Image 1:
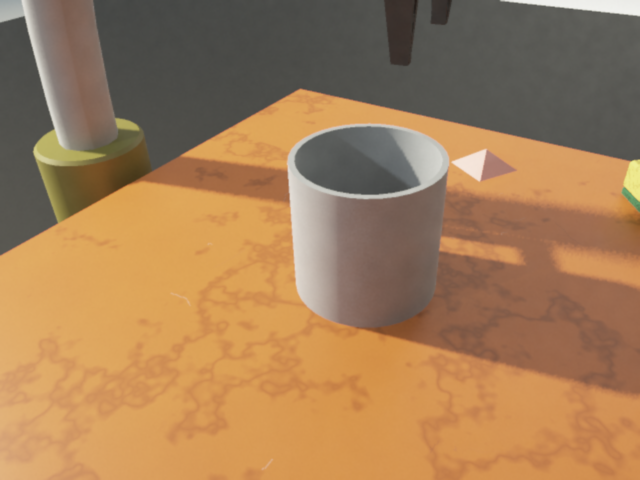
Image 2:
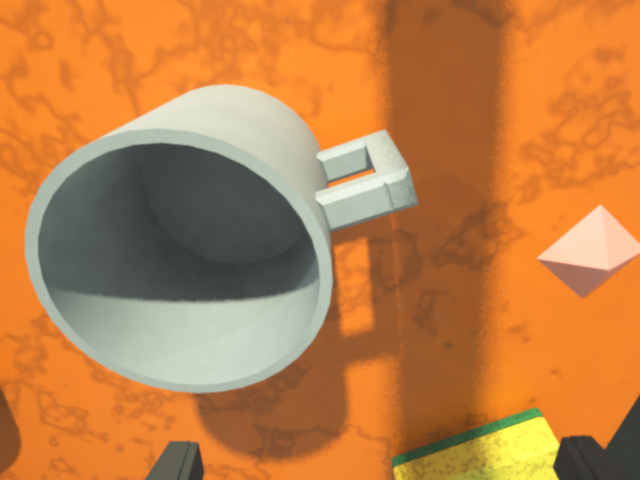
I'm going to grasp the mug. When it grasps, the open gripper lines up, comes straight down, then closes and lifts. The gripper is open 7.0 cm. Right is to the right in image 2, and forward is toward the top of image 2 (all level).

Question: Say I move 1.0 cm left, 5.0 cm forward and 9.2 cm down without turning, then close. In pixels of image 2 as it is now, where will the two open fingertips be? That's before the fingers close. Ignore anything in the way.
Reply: [222, 113] and [430, 109]

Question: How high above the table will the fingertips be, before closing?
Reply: 4.0 cm

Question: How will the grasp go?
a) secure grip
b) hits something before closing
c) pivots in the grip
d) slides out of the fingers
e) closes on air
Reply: b

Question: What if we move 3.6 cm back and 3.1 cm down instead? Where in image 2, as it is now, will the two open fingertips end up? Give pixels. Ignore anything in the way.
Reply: [241, 446] and [476, 442]

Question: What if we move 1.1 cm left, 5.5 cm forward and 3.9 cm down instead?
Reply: [164, 135] and [479, 129]
